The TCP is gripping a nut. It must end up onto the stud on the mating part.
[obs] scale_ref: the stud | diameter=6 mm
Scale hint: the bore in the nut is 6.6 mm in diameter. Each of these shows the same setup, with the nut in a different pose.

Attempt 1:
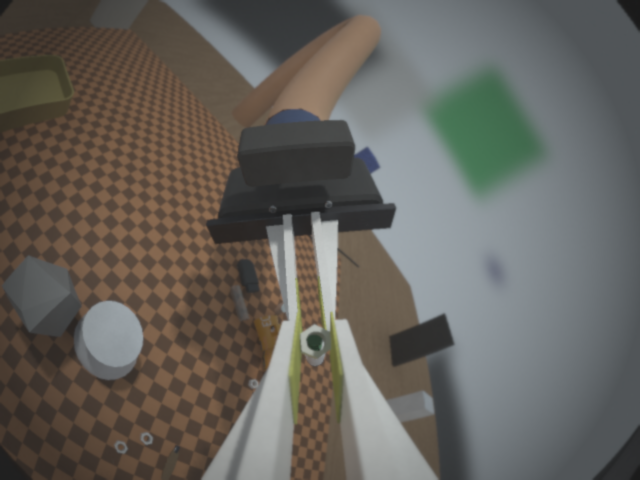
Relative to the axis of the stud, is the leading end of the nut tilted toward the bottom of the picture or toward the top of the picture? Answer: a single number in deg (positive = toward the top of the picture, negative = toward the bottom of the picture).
0
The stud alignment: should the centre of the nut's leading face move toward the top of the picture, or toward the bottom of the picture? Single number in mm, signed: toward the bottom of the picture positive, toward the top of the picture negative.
-2.3
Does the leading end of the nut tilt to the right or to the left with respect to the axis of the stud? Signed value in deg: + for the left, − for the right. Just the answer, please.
7
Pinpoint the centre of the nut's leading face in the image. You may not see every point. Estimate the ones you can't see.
[314, 343]

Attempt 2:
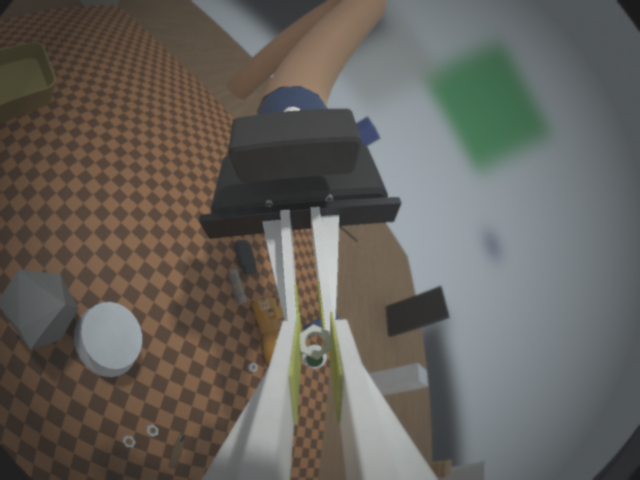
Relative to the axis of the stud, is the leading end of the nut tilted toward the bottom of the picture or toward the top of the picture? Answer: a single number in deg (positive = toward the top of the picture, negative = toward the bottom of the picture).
-8
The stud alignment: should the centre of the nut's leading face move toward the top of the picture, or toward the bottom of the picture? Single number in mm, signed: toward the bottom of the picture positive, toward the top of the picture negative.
5.3
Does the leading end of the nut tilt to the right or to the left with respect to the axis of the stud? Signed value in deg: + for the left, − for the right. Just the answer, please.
-1
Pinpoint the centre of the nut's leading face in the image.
[315, 343]

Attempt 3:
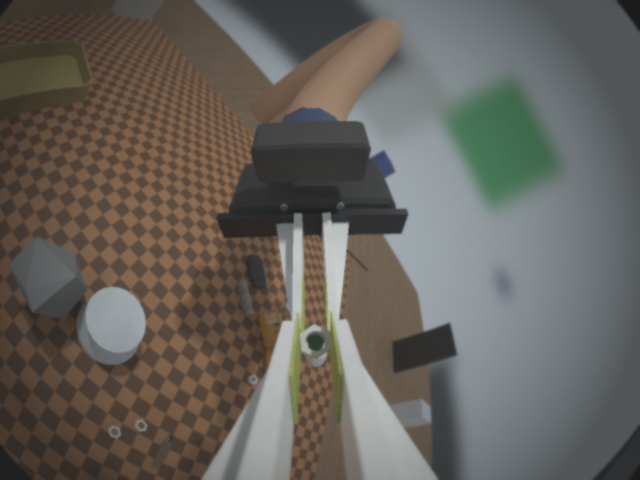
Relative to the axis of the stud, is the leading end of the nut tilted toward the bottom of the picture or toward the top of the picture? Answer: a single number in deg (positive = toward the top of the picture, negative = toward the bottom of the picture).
-1
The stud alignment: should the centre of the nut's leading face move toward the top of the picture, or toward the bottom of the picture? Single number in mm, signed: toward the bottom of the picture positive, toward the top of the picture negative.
-1.5
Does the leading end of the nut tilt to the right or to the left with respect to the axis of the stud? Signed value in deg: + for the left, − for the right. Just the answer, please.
3
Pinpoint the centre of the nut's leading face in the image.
[314, 343]

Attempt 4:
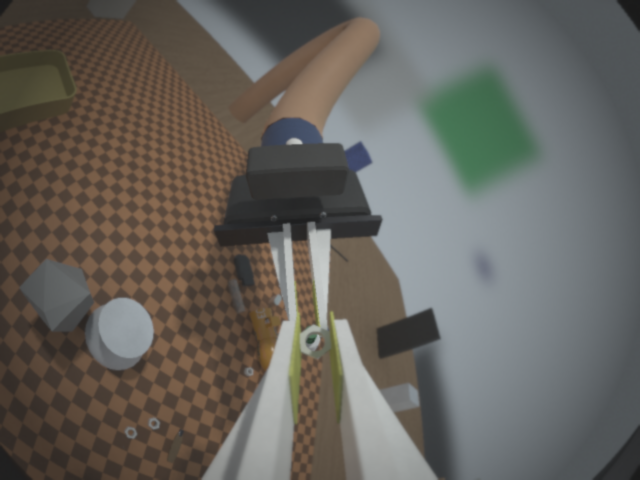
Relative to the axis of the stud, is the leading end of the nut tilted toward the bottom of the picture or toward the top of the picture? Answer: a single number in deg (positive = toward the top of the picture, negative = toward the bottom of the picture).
-2
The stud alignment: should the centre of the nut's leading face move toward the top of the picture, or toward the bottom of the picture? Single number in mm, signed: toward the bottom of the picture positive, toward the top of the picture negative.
-8.2
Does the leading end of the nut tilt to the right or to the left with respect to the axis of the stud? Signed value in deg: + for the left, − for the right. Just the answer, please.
-3
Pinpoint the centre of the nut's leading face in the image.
[315, 343]

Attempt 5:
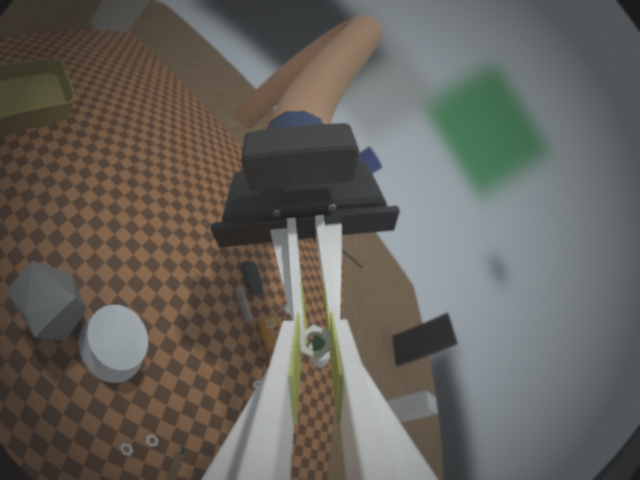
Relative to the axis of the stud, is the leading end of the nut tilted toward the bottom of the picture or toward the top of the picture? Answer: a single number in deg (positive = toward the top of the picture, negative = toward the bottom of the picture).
0
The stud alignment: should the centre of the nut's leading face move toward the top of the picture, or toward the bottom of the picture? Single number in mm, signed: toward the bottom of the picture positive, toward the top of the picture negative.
-1.0
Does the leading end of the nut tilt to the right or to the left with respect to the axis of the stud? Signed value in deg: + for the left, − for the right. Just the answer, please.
1
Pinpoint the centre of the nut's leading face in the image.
[315, 343]

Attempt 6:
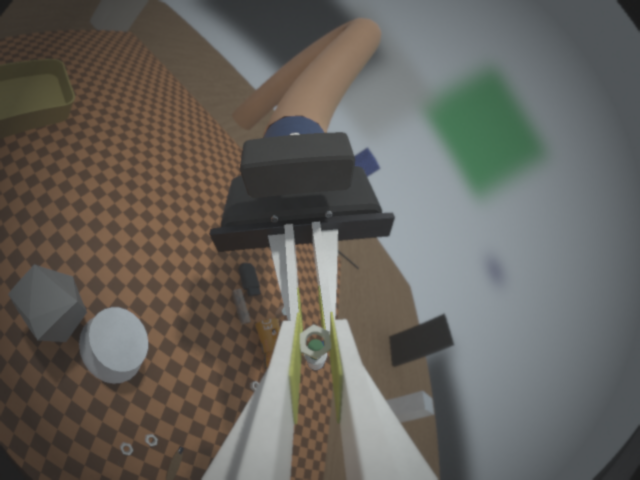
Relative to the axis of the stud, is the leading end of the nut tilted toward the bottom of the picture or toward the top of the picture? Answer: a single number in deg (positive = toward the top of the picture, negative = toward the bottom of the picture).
0
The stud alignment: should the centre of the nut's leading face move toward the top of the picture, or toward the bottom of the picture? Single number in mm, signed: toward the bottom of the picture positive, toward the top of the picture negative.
0.0
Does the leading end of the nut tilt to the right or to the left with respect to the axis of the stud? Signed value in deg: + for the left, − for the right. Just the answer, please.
0
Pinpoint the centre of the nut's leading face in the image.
[315, 343]
